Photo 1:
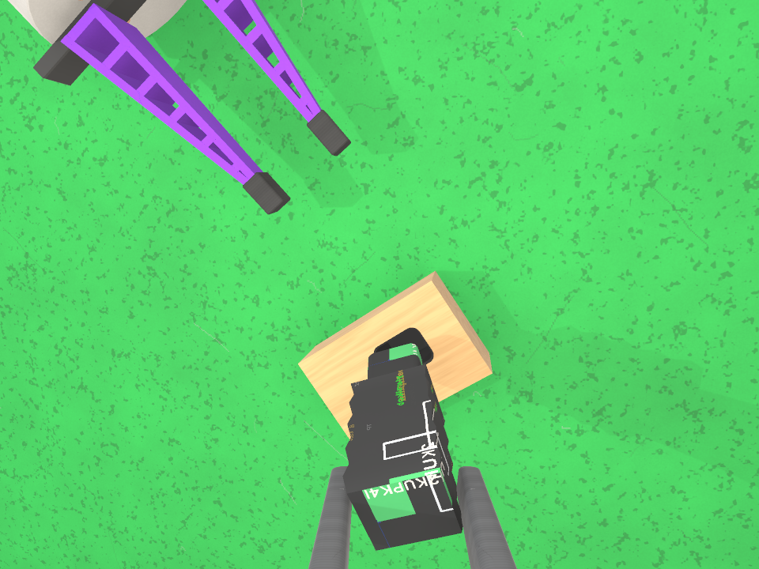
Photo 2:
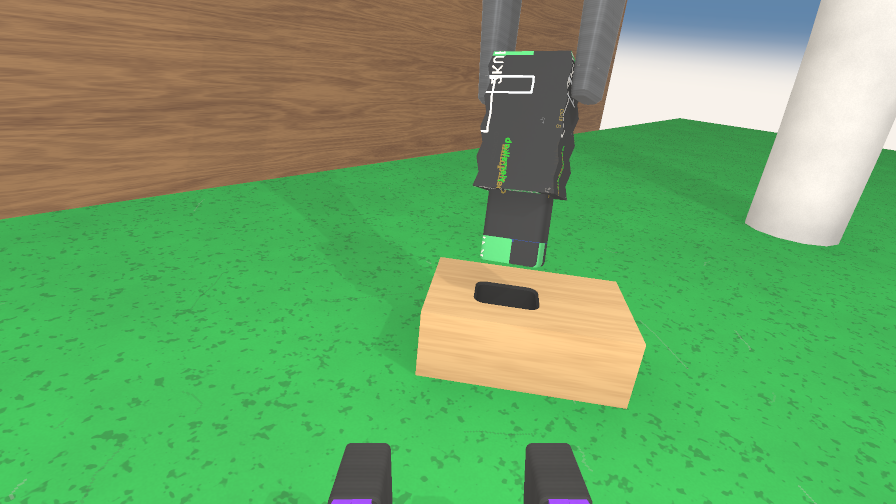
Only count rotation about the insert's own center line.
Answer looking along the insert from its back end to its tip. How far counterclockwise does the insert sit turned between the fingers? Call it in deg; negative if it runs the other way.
18
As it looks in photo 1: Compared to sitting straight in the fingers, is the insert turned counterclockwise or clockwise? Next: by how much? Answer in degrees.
counterclockwise, 18 deg
